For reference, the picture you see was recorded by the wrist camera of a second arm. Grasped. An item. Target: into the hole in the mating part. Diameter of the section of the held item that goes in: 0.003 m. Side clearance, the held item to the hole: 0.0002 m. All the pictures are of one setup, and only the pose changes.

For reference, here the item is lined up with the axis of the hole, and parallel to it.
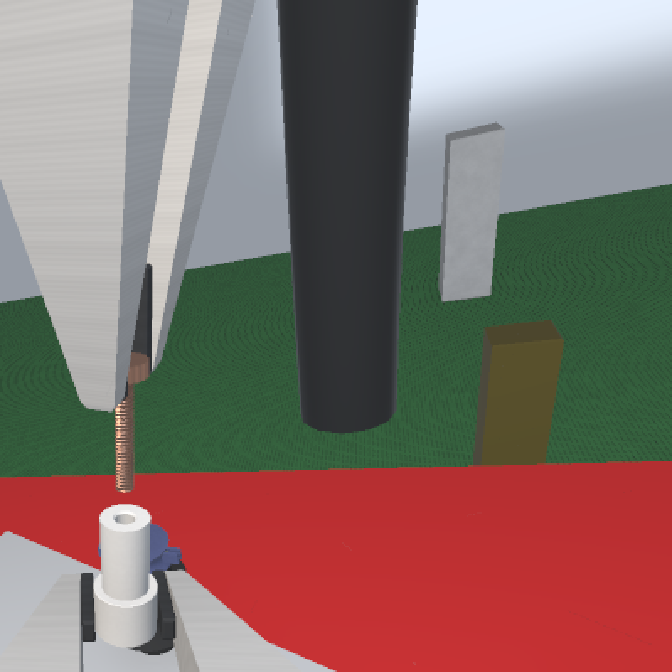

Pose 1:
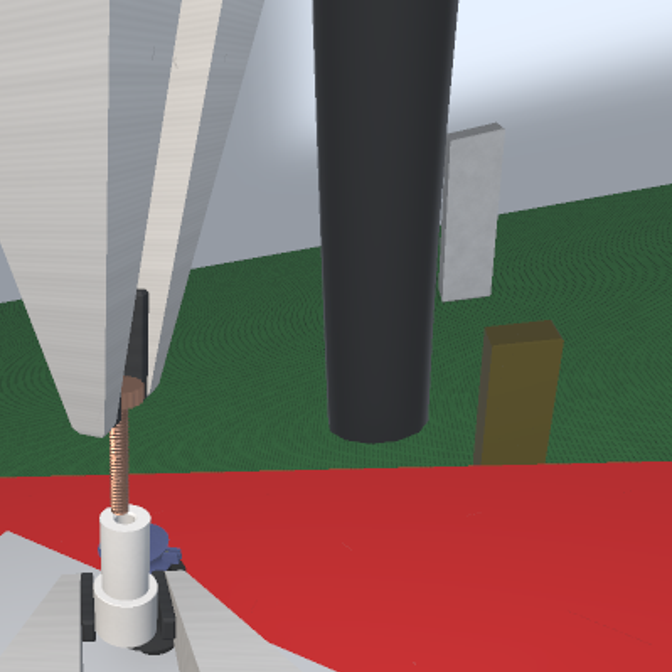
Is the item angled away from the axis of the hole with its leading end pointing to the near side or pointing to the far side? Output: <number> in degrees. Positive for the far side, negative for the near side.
0.0

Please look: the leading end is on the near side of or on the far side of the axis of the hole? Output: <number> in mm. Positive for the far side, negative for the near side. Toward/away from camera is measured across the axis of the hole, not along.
-2.0
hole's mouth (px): (124, 517)

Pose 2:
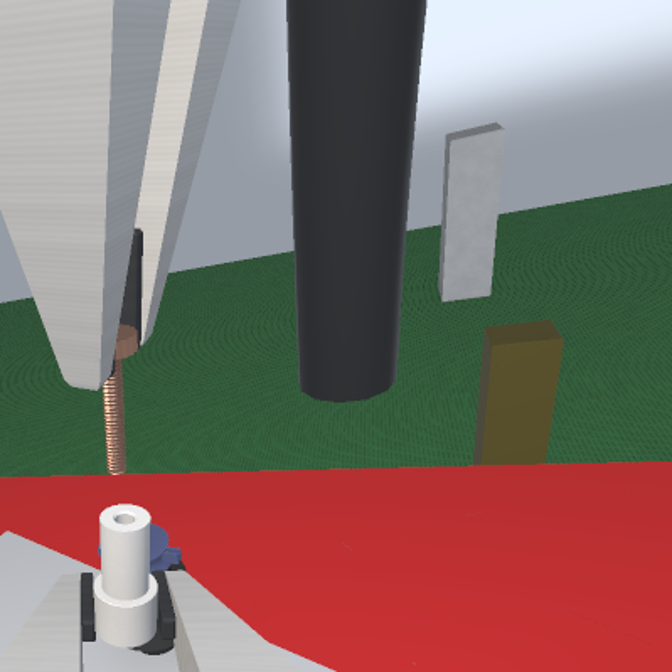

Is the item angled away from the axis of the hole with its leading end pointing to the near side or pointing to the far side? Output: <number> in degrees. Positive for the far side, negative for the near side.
2.5

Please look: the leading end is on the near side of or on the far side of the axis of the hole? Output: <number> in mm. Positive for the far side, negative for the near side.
-3.2
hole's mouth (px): (124, 517)

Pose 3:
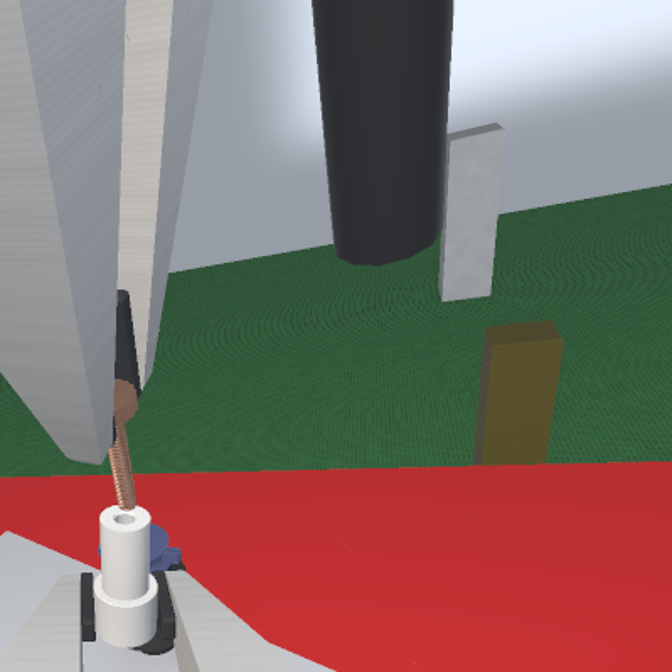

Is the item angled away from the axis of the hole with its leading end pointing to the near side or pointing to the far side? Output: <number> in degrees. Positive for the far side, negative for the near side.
15.4

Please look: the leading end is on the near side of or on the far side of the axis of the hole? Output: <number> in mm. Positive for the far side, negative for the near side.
-4.0
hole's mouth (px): (124, 517)

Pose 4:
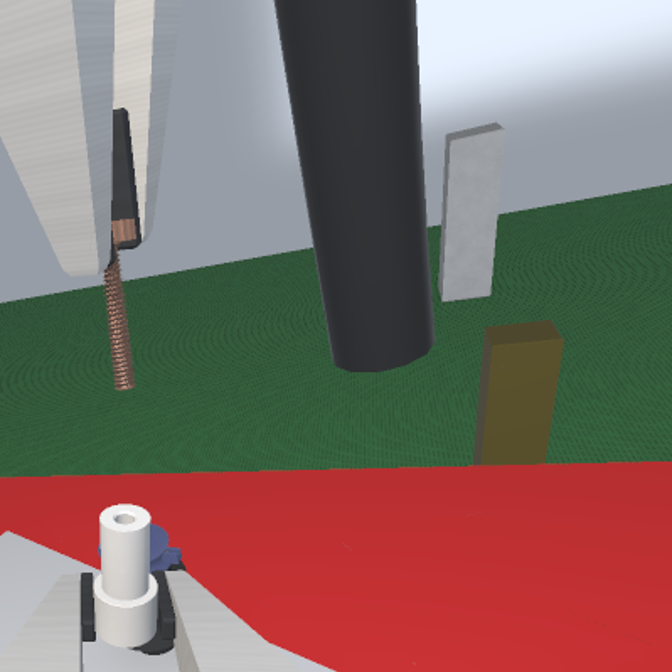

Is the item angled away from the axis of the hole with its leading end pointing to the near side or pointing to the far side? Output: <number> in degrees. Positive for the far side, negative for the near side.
-10.3

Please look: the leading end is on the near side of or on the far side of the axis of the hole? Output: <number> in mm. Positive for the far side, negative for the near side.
-3.4
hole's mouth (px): (124, 517)
